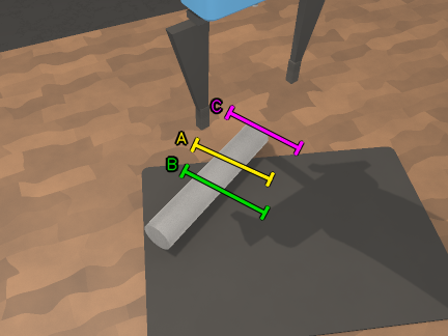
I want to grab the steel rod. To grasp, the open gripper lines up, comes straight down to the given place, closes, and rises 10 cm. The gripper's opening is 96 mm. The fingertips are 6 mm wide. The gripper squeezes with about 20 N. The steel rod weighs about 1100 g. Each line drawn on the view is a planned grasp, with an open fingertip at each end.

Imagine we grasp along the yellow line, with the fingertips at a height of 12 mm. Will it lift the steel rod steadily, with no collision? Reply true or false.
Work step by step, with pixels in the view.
Open fingertips: (194, 144) and (270, 179)
Way in: clear.
The fingers overlap it by 19 mm from their tips.
Width at the pads: 31 mm
Once gripped, the pads press on it about 5° from head-on.
Weight: about 1100 g
Center of mass: (211, 180), 37 mm horizontally from the middle of where it's gripped
That's more twist than the pads can resist.
Answer: false
